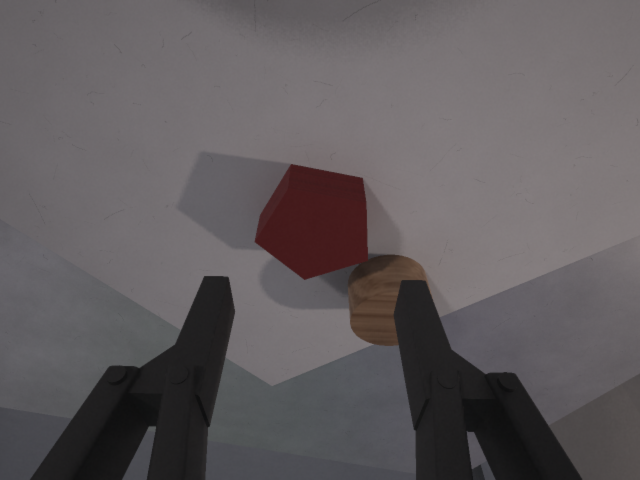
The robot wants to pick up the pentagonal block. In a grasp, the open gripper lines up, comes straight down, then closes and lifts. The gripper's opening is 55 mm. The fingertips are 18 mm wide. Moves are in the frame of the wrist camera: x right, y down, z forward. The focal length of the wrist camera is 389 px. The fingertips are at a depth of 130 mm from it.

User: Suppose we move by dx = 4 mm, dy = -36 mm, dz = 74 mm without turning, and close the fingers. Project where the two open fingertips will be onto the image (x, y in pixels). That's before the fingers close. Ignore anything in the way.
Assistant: (271, 206) and (376, 209)

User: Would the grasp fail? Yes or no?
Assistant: Yes
